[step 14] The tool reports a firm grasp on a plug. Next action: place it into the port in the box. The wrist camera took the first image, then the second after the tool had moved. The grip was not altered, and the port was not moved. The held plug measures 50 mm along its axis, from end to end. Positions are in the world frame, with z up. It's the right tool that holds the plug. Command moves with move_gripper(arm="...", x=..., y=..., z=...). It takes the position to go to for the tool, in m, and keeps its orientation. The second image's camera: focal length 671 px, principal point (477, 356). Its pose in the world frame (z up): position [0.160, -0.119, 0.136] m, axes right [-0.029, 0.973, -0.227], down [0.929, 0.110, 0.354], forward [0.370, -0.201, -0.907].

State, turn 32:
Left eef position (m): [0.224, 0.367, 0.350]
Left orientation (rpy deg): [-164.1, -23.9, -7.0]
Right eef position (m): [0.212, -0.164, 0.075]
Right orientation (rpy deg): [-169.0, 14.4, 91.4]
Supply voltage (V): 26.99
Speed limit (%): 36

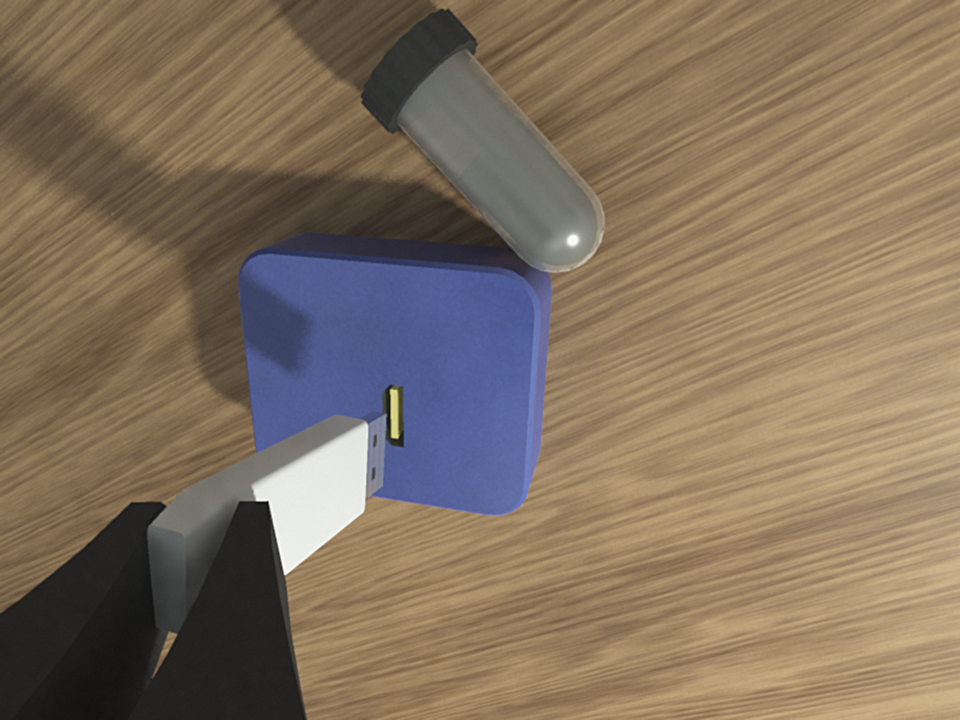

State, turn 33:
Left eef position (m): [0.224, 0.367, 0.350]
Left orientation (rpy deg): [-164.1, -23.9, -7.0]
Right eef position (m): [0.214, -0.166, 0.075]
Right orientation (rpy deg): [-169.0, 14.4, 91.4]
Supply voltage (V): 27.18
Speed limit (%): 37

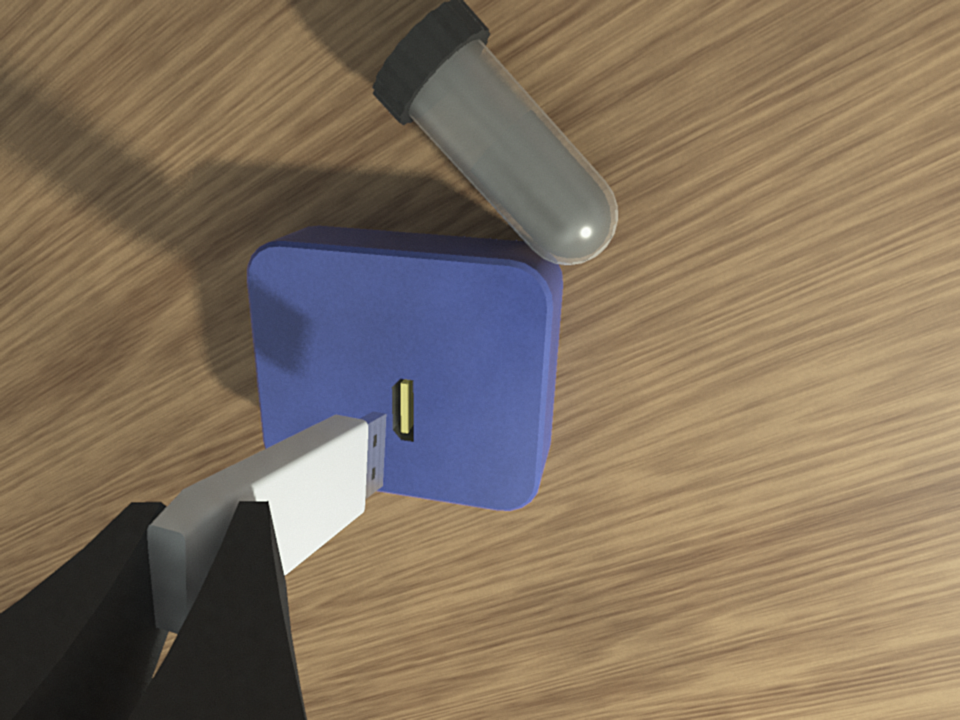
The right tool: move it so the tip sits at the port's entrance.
move_gripper(arm="right", x=0.214, y=-0.166, z=0.059)
